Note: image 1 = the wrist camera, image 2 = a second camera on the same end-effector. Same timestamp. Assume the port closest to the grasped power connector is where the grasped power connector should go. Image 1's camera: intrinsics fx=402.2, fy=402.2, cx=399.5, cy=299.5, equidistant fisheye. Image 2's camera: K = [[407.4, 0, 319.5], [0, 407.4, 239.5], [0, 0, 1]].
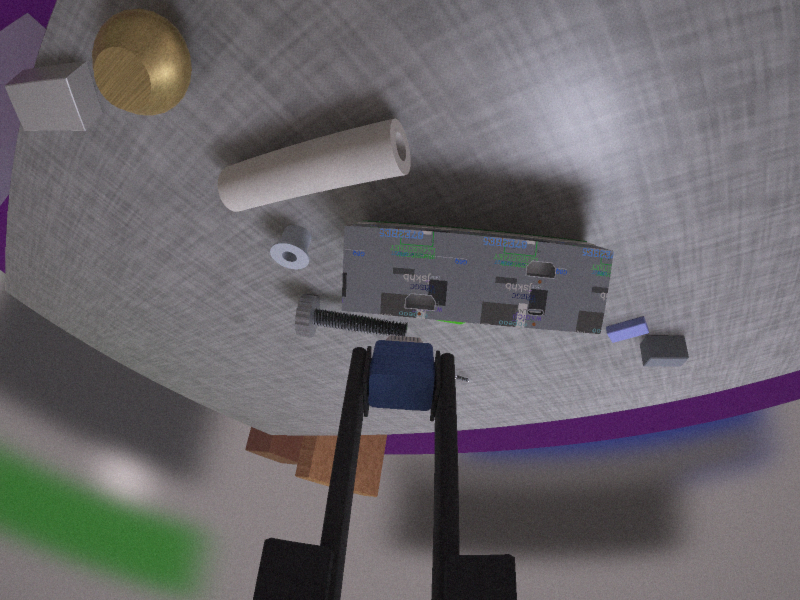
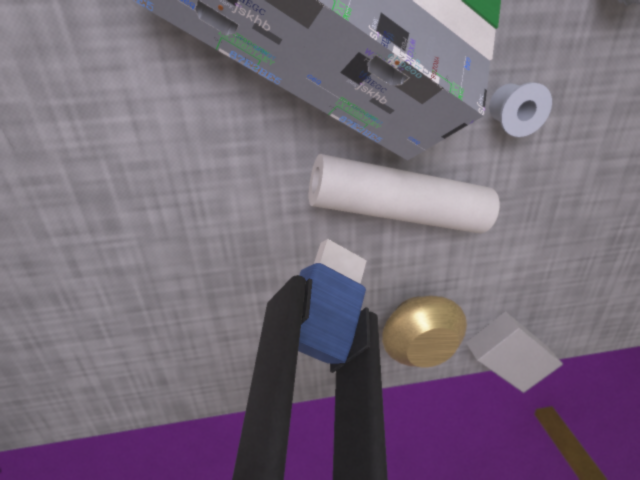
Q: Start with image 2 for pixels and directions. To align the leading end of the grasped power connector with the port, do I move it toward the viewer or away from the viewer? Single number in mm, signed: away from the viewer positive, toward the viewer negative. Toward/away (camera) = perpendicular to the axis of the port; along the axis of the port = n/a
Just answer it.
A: -2
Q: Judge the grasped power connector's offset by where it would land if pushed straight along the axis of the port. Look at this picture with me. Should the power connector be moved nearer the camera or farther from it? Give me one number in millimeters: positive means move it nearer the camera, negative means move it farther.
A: +2 mm
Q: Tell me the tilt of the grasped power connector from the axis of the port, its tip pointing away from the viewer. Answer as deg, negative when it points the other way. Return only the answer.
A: 6
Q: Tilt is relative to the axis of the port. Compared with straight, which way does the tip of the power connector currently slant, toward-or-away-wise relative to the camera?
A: Away from the camera
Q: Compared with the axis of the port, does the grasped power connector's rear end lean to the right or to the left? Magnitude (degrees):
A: 3° left
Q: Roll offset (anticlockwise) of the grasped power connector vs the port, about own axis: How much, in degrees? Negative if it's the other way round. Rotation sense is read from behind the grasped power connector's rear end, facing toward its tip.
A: 0
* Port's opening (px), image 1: (420, 301)
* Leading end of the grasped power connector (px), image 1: (404, 345)
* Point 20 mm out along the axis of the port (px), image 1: (417, 311)
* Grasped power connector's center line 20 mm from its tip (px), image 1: (402, 370)
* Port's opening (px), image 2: (386, 72)
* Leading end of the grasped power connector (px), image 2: (341, 252)
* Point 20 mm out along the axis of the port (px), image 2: (376, 112)
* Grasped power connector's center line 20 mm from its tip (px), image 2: (324, 307)
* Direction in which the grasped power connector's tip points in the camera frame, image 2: [0.28, -0.85, 0.45]
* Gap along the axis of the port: 77 mm
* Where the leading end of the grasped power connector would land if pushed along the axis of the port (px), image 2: (383, 75)
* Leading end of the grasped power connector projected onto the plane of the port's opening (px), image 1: (420, 298)
